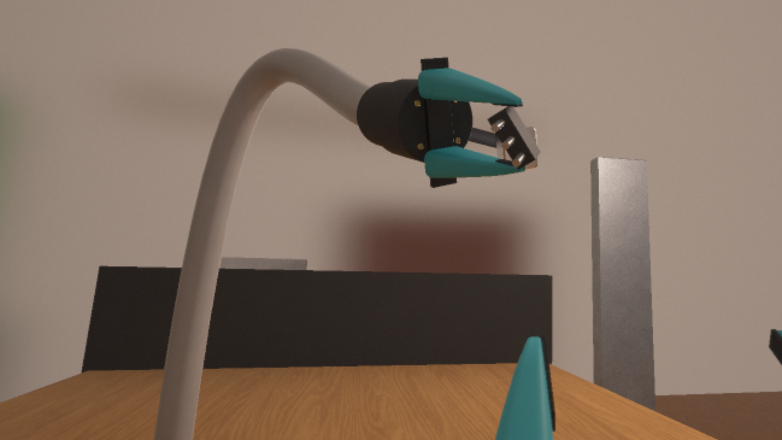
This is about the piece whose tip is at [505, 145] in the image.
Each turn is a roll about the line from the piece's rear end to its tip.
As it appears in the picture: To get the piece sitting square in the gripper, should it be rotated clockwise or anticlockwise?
Clockwise
